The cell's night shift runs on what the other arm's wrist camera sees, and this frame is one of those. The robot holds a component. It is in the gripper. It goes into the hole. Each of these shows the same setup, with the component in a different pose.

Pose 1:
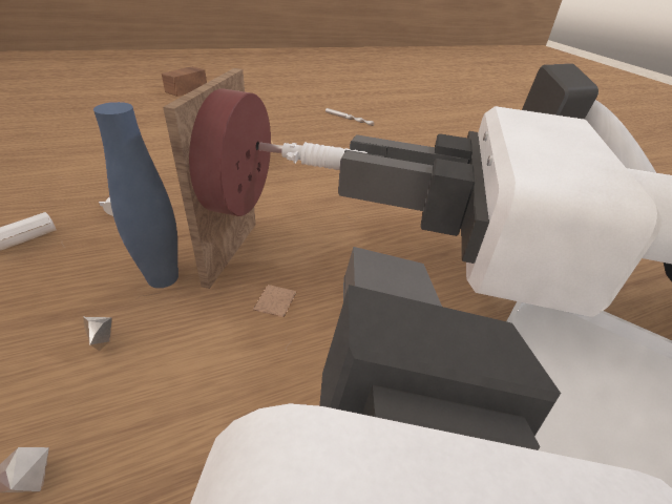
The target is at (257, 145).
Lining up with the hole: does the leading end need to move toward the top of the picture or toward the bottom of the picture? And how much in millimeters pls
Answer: 0.0 mm

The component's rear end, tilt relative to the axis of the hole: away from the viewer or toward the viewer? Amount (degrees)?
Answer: 0°

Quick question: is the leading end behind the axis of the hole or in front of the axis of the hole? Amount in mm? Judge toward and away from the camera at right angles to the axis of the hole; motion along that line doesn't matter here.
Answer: 0.1 mm behind
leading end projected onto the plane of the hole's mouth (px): (257, 145)
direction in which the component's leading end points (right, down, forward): [-0.97, -0.19, 0.12]
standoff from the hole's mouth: 1.6 mm

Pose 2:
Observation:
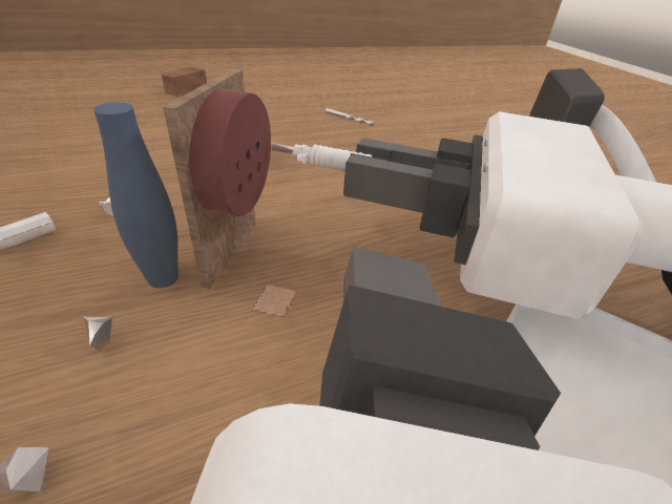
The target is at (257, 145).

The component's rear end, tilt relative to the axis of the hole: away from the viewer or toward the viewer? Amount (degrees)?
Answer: 3° toward

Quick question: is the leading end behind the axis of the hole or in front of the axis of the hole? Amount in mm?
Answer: 17.0 mm behind
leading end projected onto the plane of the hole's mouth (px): (268, 145)
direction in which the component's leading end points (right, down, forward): [-0.96, -0.23, 0.18]
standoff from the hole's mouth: 3.4 mm
